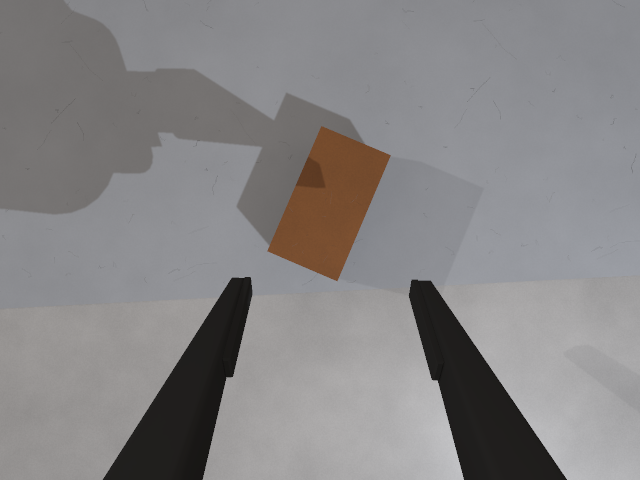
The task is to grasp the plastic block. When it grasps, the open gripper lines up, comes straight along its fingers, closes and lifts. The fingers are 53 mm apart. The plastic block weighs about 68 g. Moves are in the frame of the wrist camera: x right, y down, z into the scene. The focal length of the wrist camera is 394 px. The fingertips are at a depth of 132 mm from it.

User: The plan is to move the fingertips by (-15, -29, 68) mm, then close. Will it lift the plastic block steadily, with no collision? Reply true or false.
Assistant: false

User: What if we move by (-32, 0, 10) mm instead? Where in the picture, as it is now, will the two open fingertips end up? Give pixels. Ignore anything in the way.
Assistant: (168, 281) and (314, 283)

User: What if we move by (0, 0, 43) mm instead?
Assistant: (268, 274) and (387, 275)
